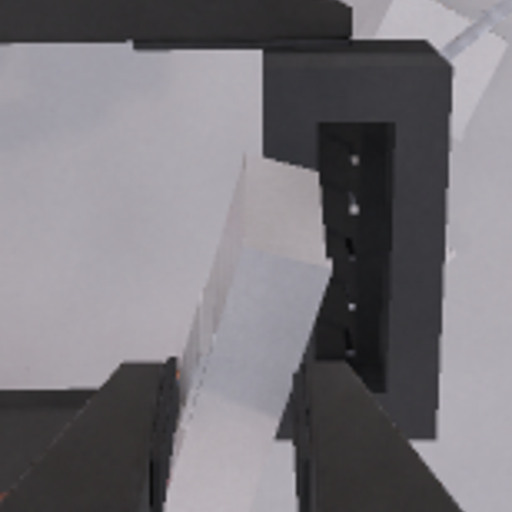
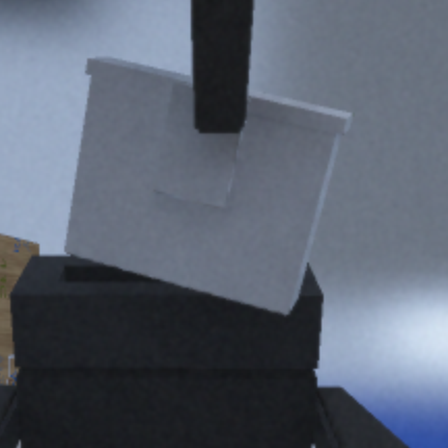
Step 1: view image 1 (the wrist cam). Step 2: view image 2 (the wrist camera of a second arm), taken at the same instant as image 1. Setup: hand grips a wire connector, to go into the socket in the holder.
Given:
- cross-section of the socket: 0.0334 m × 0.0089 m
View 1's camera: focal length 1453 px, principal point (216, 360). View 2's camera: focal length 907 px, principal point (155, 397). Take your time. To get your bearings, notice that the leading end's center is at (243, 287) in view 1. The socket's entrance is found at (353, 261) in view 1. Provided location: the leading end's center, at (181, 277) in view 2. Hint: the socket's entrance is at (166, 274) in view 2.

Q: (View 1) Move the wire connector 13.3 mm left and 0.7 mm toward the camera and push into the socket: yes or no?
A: No. That move goes the wrong way. Swing the wire connector's back end 11° toward the camera, pivoting on its leading end. Turn it 16° counterclockwise, as seen from its back end. Shift the wire connector 13.3 mm right and 0.7 mm toward the camera. Then push it straight in.

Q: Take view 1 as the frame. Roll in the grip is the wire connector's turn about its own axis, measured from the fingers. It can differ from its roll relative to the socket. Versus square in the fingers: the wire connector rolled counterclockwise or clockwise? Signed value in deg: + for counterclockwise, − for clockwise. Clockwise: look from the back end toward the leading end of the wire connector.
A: -16
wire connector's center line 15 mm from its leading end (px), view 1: (241, 349)
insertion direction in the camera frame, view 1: [0.03, -0.32, 0.95]
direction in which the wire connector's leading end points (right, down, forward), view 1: [0.03, -0.50, 0.87]
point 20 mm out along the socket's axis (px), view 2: (166, 143)
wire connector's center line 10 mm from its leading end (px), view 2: (195, 208)
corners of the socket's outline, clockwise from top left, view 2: (64, 265), (270, 266), (275, 282), (57, 282)
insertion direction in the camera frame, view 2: [0.01, 0.91, 0.41]
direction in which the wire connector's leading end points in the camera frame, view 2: [-0.19, 0.89, 0.41]
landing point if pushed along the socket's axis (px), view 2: (180, 300)
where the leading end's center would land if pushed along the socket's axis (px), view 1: (243, 279)
